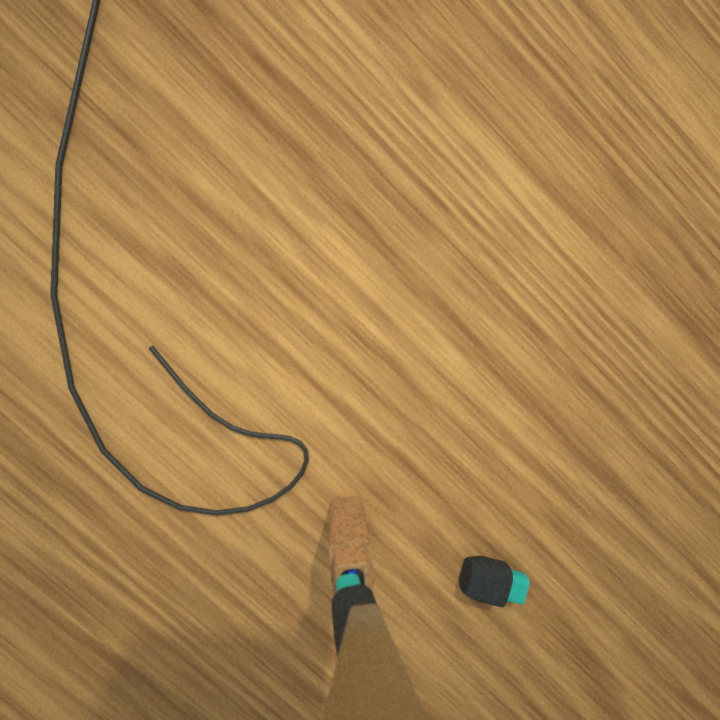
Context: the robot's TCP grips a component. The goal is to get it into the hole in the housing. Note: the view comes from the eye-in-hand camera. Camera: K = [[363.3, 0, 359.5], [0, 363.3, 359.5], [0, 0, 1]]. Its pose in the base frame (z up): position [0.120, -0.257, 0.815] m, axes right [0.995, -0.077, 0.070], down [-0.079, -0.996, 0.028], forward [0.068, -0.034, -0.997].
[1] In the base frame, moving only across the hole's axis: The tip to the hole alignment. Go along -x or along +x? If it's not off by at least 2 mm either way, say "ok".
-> ok
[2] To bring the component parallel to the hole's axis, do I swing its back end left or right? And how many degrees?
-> 7° left
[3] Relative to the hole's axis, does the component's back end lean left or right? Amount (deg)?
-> 7° right
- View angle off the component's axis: 35°
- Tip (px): (348, 593)
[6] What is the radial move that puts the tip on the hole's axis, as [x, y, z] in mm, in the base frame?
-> [1.5, 0.0, 0.0]
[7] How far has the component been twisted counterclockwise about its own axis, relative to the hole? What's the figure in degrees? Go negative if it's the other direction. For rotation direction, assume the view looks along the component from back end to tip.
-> 0
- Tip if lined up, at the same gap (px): (353, 592)
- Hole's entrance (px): (353, 588)
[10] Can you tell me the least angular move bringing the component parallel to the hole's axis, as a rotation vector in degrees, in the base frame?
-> [0, -7, 0]
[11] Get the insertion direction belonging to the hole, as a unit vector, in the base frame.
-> [0.00, 0.00, -1.00]
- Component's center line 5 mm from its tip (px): (351, 604)
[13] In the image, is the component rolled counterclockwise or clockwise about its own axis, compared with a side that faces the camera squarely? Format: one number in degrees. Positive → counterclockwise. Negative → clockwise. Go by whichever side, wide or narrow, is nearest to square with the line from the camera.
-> -9
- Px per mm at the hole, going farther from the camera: 3.2
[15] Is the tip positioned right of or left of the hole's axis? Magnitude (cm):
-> 0.2 cm left
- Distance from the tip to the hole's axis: 0.2 cm
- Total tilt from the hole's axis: 7°
